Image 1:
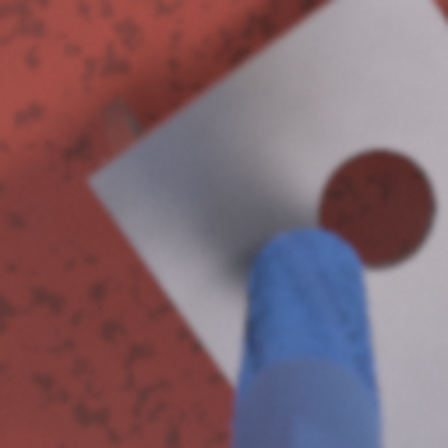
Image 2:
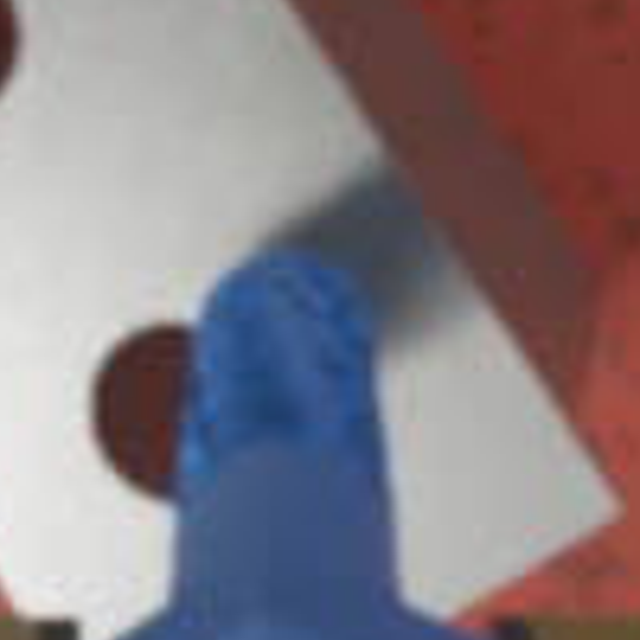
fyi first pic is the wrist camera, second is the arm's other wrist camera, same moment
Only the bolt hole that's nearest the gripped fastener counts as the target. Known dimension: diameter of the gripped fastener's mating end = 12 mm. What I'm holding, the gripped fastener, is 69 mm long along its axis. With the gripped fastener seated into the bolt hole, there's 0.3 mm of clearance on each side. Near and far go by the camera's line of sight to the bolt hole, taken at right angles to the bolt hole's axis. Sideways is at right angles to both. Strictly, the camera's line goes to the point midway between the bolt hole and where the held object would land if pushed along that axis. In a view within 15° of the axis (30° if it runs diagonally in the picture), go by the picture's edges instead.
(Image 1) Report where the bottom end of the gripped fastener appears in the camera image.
(307, 285)
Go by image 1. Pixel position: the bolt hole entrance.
(377, 209)
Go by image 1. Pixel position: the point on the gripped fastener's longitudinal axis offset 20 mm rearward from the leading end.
(307, 357)
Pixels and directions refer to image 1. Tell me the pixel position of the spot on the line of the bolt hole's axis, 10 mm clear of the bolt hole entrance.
(400, 237)
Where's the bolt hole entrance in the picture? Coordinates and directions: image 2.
(176, 414)
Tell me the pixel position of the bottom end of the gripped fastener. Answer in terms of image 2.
(284, 336)
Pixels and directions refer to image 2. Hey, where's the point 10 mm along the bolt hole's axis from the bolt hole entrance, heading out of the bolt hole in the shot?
(141, 469)
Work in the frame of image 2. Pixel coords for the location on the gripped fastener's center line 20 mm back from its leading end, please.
(284, 447)
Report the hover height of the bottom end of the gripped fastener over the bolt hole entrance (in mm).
3
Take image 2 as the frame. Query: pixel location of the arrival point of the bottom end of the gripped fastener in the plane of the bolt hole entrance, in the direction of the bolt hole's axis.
(291, 324)
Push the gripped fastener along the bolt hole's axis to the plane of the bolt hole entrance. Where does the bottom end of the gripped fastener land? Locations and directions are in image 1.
(302, 277)
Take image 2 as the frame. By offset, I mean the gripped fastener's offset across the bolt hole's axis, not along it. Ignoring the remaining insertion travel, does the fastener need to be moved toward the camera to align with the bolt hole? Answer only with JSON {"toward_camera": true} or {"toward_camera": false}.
{"toward_camera": false}
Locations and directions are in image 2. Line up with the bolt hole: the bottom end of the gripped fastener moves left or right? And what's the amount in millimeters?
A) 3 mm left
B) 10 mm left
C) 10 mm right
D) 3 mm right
A
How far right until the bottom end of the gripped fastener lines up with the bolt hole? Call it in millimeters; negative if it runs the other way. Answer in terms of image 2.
-3
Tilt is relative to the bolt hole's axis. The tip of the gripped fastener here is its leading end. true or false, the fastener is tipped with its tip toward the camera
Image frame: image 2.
false
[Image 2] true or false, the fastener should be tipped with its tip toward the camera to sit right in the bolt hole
true
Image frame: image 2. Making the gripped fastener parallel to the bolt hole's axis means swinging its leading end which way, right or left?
right
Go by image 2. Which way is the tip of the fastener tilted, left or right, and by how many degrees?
Left, 9 degrees
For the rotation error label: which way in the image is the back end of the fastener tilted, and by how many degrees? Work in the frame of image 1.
Left, 11°
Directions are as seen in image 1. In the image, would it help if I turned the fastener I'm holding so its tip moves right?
No
